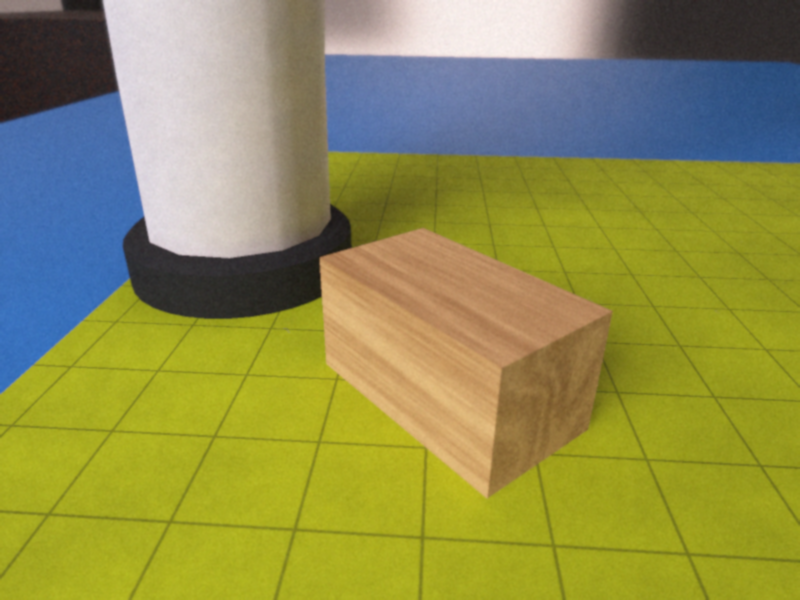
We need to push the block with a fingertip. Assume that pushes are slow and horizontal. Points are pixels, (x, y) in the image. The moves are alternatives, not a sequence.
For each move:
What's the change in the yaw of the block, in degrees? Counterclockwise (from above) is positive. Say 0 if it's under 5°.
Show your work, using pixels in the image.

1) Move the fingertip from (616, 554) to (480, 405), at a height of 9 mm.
Center of mass: (449, 341)
Looking along the push, its line passes 1 mm left of the center of mass.
That leaves almost no lever to turn it.
Answer: 0

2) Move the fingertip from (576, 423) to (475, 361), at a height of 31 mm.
Center of mass: (449, 341)
Looking along the push, its line passes 16 mm left of the center of mass.
Pushing on the left turns it clockwise.
Answer: -11

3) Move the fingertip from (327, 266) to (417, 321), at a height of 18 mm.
Center of mass: (449, 341)
The line of the push goes through the center of mass.
That leaves almost no lever to turn it.
Answer: 0
